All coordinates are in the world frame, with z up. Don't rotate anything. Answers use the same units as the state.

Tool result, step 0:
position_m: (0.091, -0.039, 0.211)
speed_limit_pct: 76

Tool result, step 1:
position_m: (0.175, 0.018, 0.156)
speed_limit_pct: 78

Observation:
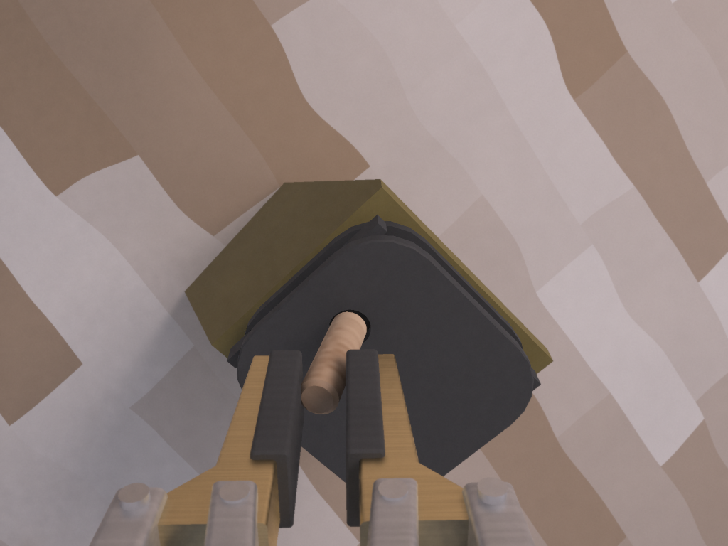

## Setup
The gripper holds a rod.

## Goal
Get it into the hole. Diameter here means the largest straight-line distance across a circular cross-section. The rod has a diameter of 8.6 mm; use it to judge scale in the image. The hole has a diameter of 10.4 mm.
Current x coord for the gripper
0.175
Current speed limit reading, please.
78%
